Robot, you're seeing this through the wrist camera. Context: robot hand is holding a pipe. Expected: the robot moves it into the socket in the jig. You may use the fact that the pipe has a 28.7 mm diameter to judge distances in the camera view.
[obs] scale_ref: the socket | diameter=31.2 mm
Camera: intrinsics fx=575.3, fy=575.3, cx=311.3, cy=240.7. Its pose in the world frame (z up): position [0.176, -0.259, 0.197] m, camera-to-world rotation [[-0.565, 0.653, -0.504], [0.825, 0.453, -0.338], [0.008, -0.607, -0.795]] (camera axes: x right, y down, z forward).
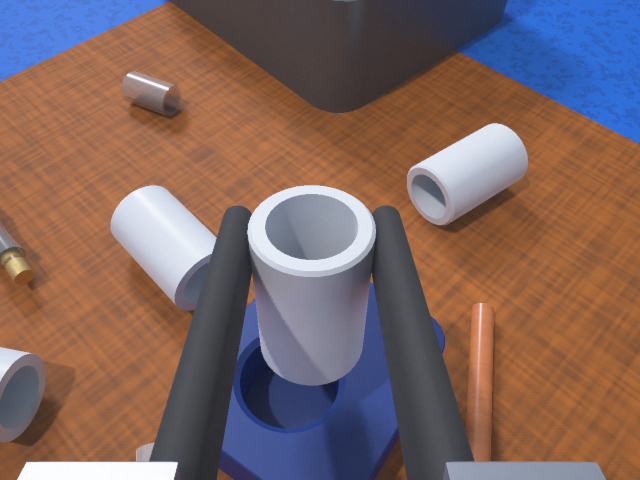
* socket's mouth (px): (289, 377)
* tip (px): (311, 339)
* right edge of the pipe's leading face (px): (362, 338)
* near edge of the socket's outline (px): (289, 426)
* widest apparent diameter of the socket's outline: 100 px
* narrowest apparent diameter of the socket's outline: 93 px
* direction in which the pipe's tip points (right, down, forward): [0.00, 0.69, 0.73]
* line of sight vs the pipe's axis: 34°
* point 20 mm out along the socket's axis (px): (287, 347)
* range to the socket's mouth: 18.5 cm
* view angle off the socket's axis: 24°
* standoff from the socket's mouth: 24 mm
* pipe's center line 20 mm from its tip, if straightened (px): (312, 302)
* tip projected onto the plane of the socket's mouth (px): (311, 375)
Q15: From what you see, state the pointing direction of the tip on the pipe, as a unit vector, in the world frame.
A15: [0.08, 0.07, -0.99]
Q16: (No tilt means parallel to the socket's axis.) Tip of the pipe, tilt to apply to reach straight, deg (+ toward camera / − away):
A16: -6°
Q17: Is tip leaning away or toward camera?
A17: toward
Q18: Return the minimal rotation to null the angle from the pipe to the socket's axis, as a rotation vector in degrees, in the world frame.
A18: [-4, 5, 0]
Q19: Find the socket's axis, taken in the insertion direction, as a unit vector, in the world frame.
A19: [0.00, 0.00, -1.00]
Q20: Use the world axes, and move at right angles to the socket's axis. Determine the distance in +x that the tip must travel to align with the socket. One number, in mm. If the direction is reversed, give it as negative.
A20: 4
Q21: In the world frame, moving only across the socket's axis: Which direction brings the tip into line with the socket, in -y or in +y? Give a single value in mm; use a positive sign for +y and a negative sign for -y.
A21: -5
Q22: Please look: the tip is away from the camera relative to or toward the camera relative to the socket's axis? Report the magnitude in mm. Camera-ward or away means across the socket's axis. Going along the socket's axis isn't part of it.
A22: 0 mm
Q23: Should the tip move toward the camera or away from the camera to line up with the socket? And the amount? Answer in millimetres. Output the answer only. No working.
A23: 0 mm
